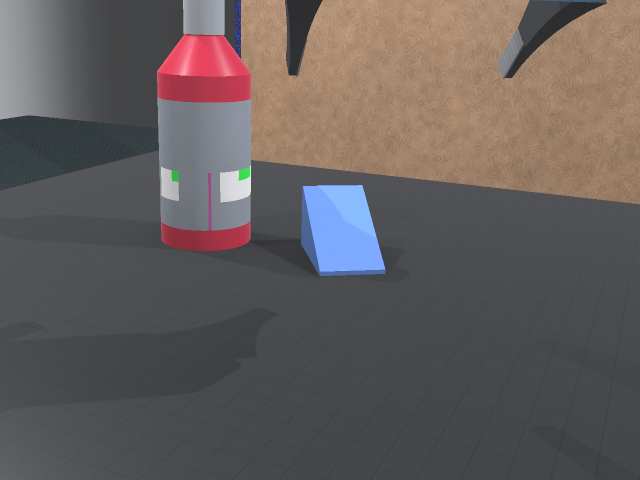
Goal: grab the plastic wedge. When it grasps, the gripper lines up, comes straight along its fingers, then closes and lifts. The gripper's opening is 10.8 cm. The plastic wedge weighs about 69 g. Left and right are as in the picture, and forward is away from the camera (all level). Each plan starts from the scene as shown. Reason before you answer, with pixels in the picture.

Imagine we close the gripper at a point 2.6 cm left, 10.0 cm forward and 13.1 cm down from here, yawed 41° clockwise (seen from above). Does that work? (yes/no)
Open fingertips: (268, 243) and (412, 269)
Their height above the table: 0.8 cm
Way in: clear.
The fingers overlap it by 1.0 cm from their tips.
They meet a corner or a slope.
That's too steep for friction to hold.
Answer: no

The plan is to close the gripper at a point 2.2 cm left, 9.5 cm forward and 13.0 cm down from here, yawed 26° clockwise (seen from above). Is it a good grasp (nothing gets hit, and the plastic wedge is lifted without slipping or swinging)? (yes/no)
Open fingertips: (264, 250) and (424, 265)
Their height above the table: 0.9 cm
Way in: clear.
The fingers overlap it by 0.5 cm from their tips.
They meet a corner or a slope.
That's too steep for friction to hold.
Answer: no

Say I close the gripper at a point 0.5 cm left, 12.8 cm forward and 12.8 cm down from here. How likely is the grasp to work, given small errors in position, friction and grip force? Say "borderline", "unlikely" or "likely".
Open fingertips: (289, 243) and (437, 237)
Their height above the table: 1.1 cm
Way in: clear.
The fingers overlap it by 1.5 cm from their tips.
Width at the pads: 4.4 cm
Once gripped, the pads press on it about 5° from head-on.
Weight: about 69 g
Center of mass: (338, 233)
The pads can hold that.
Answer: likely
